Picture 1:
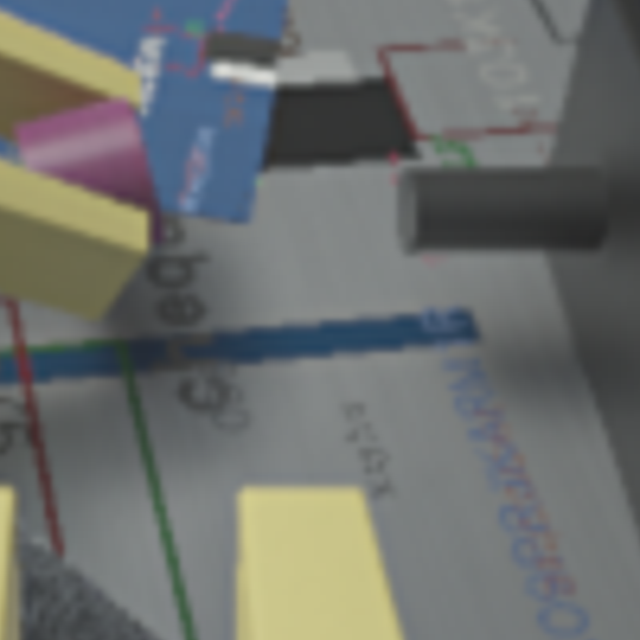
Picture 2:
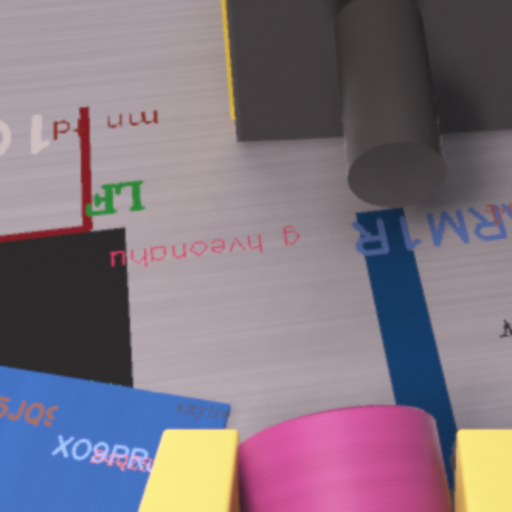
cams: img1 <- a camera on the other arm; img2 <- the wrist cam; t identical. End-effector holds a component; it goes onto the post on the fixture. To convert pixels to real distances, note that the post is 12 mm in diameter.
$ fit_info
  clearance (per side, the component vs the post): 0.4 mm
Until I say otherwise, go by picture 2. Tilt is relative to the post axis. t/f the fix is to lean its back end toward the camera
true

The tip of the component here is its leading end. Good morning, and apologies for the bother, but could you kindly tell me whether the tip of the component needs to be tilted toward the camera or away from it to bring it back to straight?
Away
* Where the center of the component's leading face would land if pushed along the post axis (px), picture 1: (392,165)

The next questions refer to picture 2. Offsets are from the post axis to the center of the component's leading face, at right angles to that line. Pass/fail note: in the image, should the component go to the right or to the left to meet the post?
To the right

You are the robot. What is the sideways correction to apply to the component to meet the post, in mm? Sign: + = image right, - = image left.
+10 mm
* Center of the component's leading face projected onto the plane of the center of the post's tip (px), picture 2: (317,181)
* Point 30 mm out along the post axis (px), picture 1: (189,213)
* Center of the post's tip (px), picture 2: (396,175)
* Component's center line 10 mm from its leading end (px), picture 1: (79,186)
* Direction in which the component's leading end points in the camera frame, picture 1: [0.96, -0.26, 0.04]
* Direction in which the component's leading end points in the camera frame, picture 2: [-0.17, -0.85, 0.49]
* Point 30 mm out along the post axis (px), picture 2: (423,391)
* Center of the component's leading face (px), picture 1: (148,167)
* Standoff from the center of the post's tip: 35 mm
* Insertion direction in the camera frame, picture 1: [0.99, 0.00, 0.11]
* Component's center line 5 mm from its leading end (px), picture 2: (342,486)
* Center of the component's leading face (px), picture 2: (334,437)
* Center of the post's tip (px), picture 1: (405,210)
